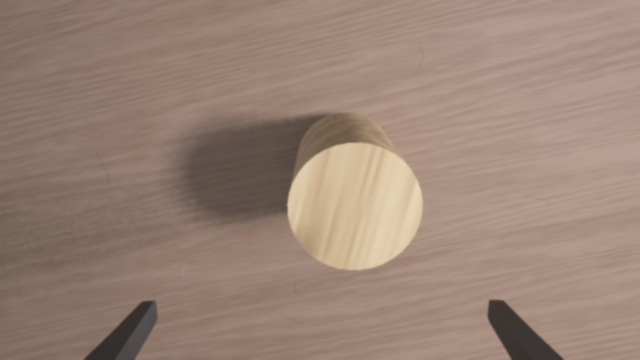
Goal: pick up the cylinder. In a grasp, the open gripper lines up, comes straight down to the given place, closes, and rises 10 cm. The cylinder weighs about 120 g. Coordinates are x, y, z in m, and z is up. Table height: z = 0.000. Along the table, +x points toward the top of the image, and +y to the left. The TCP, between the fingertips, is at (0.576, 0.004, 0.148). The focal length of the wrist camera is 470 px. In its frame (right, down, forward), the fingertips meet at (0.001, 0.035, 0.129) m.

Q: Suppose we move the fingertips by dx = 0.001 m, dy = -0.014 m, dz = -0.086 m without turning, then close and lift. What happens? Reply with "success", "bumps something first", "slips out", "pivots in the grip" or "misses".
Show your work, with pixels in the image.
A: Open fingertips: (251, 204) and (453, 203)
Their height above the table: 0.062 m
Way in: clear.
The fingers overlap it by 0.023 m from their tips.
Width at the pads: 0.053 m
Once gripped, the pads press on it about 5° from head-on.
Weight: about 120 g
Center of mass: (348, 179), 0.006 m horizontally from the middle of where it's gripped
The pads can hold that.
Answer: success

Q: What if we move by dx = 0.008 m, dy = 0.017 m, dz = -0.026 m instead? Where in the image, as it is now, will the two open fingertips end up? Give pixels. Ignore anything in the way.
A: (130, 243) and (411, 242)

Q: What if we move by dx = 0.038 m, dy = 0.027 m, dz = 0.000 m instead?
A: (34, 177) and (394, 176)

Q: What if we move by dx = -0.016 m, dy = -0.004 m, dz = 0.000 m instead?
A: (176, 357) and (497, 356)

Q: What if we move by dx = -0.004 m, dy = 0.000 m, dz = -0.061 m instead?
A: (208, 236) and (435, 235)

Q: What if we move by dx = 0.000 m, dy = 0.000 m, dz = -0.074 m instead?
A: (215, 215) and (428, 214)

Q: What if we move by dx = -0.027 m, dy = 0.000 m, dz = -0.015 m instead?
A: (180, 357) and (464, 356)
